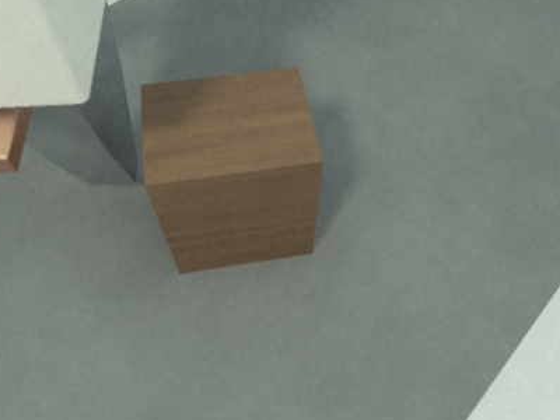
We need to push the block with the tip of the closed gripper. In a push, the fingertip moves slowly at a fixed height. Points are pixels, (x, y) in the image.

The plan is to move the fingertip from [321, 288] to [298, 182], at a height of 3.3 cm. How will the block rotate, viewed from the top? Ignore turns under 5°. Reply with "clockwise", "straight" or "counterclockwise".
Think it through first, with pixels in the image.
In the image, it goes mostly up.
The center of mass is at [234, 177]. Projected to the push's height, it's at [234, 172].
The push's line passes right of the center of mass.
Pushing up, right of the center of mass, turns it counterclockwise.
Answer: counterclockwise
